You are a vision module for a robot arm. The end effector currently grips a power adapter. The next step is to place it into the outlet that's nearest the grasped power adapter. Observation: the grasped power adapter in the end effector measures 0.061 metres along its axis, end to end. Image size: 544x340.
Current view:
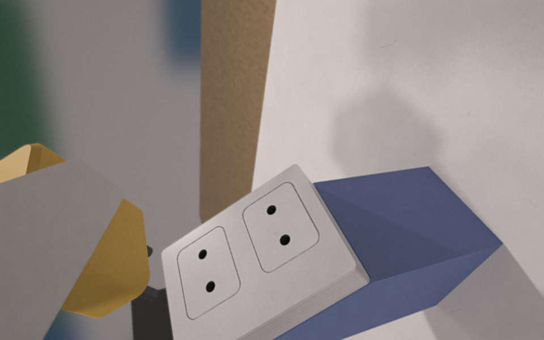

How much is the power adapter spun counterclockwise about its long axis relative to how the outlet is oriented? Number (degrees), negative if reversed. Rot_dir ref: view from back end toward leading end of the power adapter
0
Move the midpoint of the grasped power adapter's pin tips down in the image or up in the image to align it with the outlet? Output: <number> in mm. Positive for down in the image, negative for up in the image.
-9.7
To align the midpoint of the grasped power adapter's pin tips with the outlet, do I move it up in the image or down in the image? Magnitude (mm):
9.7 mm up
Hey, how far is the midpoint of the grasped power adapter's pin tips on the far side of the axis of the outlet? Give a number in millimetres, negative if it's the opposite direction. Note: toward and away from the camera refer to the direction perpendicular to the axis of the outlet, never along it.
-9.6
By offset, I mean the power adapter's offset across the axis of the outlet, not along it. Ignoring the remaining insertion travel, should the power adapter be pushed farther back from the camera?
Yes.
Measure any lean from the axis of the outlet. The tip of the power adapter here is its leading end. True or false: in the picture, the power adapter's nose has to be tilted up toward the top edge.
True
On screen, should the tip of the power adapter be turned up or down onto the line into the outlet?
up
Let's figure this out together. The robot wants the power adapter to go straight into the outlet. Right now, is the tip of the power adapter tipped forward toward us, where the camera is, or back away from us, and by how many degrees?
Back away from us, 3 degrees.
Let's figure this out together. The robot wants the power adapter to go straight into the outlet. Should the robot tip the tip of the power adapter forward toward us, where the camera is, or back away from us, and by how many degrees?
Forward toward us, 3 degrees.
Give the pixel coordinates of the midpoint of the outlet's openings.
[206, 269]
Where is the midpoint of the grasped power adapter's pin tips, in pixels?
[151, 273]
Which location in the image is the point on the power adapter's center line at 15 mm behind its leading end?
[124, 260]
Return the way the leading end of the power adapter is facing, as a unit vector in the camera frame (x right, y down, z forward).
[0.37, 0.54, 0.76]
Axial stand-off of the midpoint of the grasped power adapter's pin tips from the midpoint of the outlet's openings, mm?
40.5 mm
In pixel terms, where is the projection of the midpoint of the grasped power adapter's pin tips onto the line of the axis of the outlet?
[148, 244]
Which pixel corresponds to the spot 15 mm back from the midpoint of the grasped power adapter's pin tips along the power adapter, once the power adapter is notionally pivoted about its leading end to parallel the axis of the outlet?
[121, 262]
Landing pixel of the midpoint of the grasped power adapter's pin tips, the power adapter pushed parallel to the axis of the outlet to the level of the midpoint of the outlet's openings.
[211, 294]
